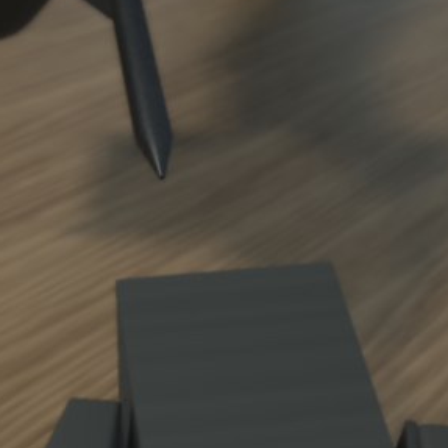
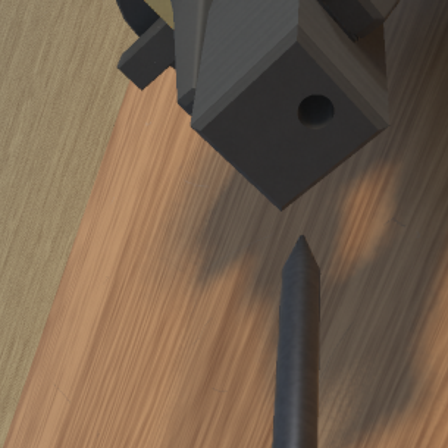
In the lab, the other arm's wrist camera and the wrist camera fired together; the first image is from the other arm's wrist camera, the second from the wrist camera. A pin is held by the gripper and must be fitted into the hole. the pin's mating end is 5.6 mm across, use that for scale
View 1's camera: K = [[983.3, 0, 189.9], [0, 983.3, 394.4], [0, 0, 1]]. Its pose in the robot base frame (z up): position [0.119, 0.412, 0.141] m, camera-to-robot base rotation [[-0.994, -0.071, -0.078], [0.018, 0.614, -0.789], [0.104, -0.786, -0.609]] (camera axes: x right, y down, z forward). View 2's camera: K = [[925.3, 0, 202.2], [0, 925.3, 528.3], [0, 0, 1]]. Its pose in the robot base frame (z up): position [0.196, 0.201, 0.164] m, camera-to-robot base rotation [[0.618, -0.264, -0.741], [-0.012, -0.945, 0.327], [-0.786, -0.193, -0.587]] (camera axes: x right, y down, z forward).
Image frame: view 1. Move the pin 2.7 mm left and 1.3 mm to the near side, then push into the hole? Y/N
Yes. It's already straight, so go ahead.
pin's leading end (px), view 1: (162, 178)
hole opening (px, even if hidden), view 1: (172, 336)
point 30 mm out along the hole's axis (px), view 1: (140, 171)
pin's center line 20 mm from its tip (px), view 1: (143, 89)
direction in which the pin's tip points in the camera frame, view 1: [0.15, 0.79, -0.59]
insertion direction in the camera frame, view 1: [0.15, 0.79, -0.59]
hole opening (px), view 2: (315, 112)
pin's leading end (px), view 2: (302, 237)
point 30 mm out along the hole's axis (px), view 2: (313, 225)
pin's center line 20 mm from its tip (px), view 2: (298, 329)
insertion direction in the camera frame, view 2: [0.08, -0.81, 0.58]
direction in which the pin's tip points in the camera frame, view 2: [0.08, -0.81, 0.58]
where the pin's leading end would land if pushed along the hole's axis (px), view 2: (305, 126)
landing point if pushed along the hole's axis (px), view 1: (195, 338)
